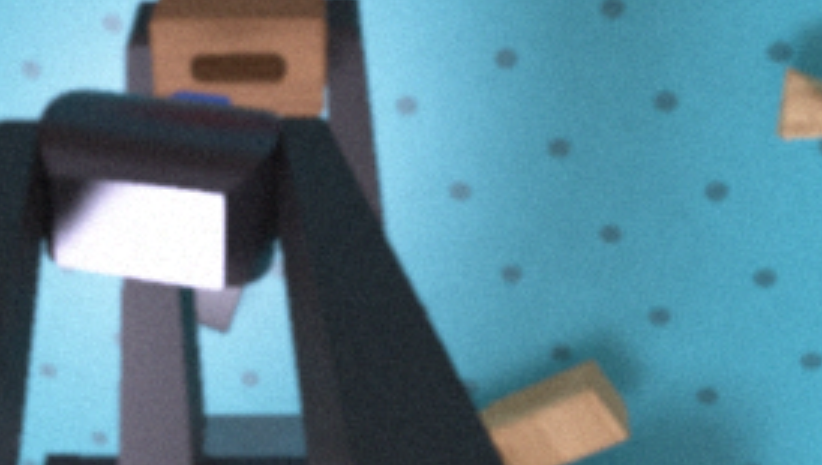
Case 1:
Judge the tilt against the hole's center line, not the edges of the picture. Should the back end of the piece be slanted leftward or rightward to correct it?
It should be slanted rightward.
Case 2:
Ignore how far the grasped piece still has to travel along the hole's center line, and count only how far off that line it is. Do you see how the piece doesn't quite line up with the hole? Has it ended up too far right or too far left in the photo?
It's ended up too far left.
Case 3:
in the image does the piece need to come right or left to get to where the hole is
right
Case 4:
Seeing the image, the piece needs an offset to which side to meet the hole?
The right
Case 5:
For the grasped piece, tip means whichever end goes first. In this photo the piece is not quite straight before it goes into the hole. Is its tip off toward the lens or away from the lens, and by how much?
Toward the lens, 2°
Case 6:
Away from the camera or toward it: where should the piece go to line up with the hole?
Toward it
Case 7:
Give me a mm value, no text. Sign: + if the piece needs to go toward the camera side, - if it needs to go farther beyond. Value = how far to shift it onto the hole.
1.2
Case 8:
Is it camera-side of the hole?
No.
